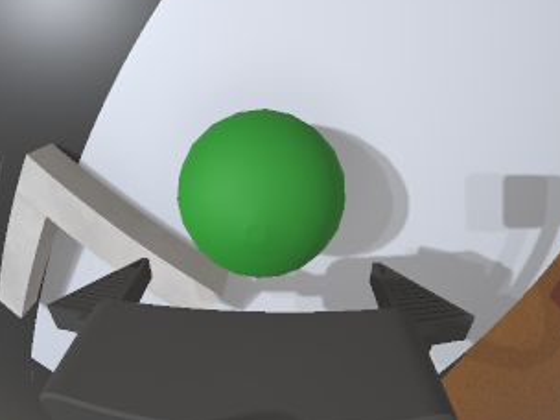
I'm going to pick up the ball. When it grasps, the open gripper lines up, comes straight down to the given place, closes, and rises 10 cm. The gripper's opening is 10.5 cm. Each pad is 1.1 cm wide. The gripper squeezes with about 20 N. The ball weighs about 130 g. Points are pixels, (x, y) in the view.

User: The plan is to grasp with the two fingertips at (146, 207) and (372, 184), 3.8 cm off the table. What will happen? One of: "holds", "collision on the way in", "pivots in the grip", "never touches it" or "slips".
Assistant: holds
